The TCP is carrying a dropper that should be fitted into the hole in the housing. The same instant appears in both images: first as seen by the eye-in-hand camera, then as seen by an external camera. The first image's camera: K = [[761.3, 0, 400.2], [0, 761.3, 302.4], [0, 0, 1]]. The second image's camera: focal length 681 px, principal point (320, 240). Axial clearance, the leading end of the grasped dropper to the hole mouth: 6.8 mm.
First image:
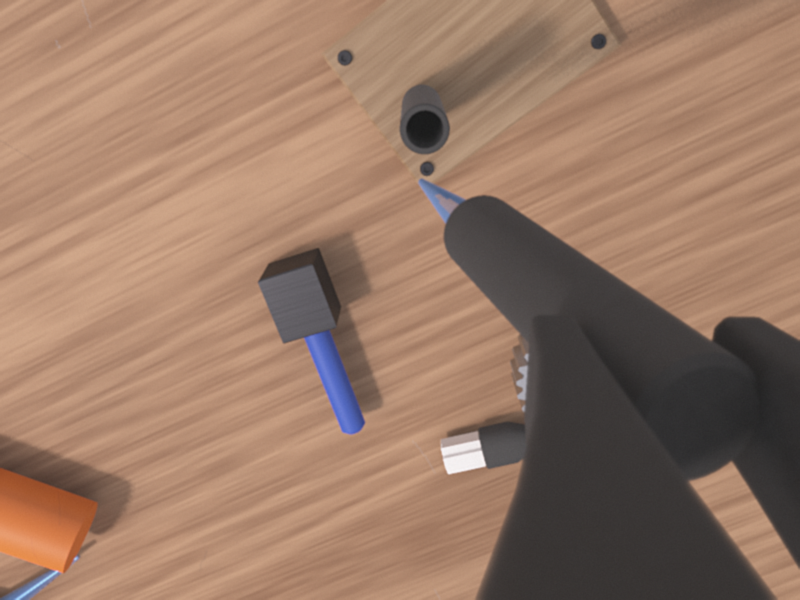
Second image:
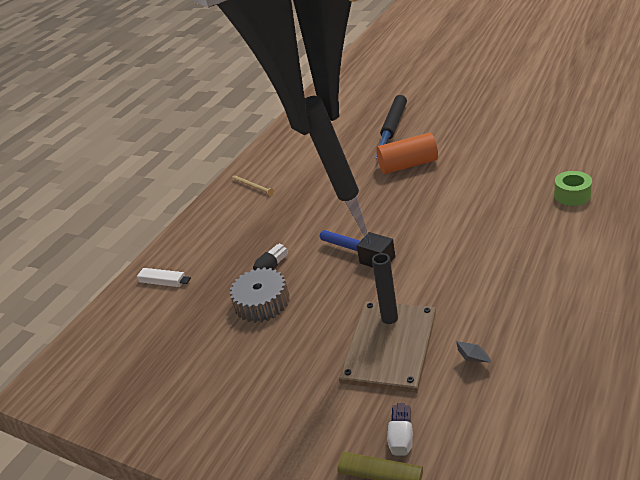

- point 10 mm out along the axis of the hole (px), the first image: (425, 135)
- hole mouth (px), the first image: (424, 129)

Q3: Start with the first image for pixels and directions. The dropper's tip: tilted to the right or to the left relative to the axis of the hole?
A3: left

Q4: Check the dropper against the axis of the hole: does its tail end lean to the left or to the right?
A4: right
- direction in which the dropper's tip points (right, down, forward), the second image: [0.33, 0.66, 0.68]
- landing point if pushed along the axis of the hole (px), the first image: (421, 176)
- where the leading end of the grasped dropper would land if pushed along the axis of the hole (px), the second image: (370, 250)

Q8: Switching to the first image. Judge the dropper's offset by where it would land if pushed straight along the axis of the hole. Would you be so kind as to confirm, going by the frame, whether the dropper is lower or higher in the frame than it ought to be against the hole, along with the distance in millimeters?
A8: Lower, 12.0 mm

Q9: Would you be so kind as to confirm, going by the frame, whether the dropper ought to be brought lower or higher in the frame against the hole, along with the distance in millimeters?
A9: Higher, 12.0 mm
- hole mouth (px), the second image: (380, 258)
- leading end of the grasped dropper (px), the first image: (421, 182)
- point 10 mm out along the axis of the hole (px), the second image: (379, 247)
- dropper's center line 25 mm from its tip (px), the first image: (447, 204)

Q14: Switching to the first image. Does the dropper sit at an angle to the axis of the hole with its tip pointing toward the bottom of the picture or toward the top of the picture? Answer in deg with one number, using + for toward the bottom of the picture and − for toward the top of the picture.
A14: 0

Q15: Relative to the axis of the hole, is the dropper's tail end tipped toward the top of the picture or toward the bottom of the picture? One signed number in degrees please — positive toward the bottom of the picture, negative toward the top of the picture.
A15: 0
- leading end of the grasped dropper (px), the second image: (369, 243)
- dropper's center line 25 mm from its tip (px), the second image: (359, 219)
